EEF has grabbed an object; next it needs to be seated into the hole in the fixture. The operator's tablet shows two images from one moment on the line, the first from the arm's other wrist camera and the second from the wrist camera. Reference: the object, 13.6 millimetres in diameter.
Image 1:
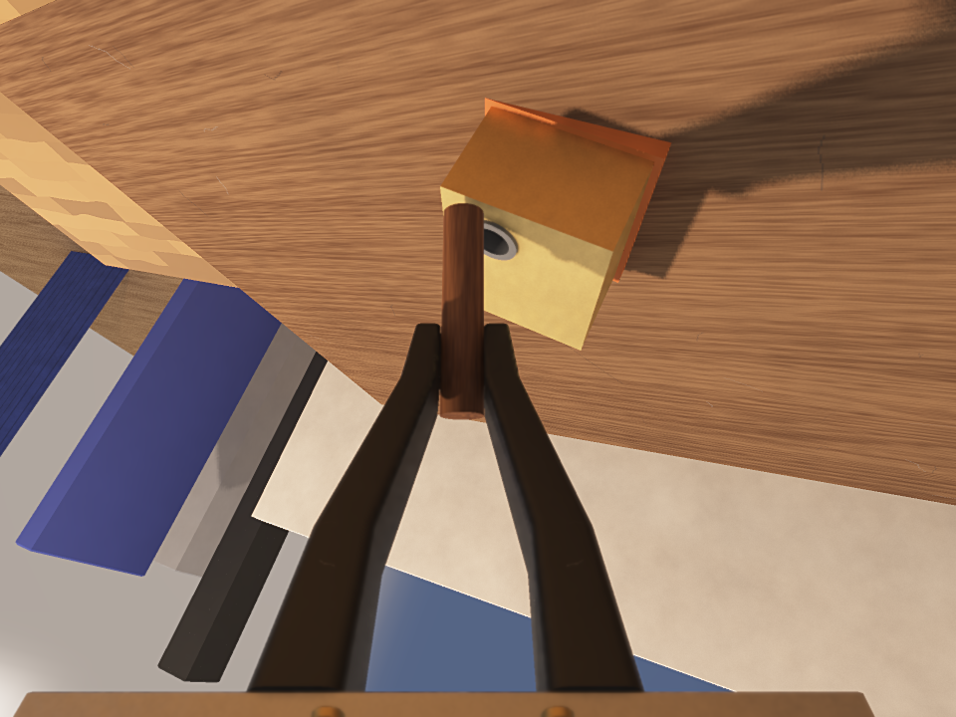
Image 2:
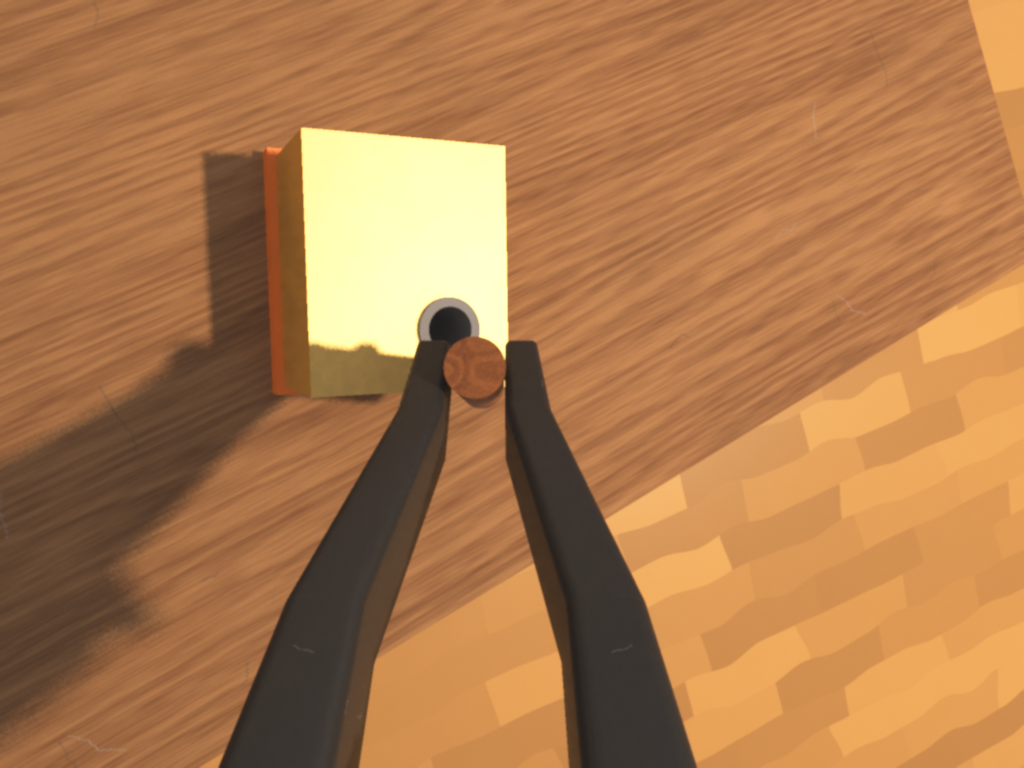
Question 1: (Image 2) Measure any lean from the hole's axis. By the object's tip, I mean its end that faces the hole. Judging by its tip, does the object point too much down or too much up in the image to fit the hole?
down

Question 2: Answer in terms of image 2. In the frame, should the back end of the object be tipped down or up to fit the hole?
down

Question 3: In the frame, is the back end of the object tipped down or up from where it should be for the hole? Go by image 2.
up

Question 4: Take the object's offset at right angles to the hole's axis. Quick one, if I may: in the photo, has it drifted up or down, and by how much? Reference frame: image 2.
Down, 16.4 mm

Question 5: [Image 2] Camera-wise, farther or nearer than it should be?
Farther

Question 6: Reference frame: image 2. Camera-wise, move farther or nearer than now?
Nearer

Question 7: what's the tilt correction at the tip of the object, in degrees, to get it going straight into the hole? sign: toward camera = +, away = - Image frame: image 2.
+26°

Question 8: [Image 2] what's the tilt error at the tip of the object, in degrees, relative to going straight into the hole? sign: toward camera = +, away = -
-26°
